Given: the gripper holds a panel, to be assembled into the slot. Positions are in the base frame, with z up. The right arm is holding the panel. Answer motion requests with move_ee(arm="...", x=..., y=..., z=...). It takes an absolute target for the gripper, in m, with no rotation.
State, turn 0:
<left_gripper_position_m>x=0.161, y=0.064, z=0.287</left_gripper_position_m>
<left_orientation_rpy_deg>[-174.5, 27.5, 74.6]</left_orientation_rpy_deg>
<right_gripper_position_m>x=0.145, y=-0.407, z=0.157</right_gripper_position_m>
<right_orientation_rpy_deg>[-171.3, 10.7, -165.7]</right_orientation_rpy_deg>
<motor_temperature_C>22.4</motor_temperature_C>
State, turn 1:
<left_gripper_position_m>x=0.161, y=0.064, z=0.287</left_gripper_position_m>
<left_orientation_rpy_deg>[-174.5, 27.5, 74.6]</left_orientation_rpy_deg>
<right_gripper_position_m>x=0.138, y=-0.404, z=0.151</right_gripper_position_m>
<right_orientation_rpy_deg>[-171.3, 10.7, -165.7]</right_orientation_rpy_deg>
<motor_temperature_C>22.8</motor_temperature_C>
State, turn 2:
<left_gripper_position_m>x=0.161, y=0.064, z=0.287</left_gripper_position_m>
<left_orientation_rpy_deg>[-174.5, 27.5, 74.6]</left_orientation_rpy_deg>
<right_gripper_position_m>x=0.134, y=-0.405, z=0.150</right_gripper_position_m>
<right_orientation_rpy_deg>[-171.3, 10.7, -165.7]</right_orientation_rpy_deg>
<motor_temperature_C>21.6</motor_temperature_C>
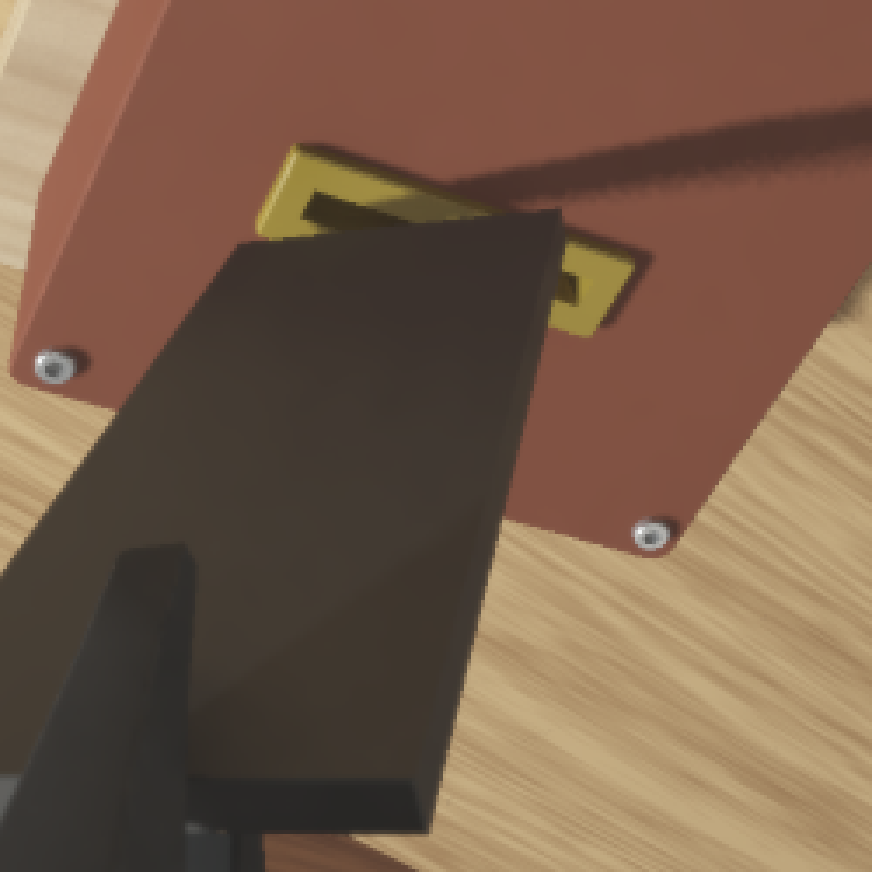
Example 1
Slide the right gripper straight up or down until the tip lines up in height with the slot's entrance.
move_ee(arm="right", x=0.134, y=-0.405, z=0.139)
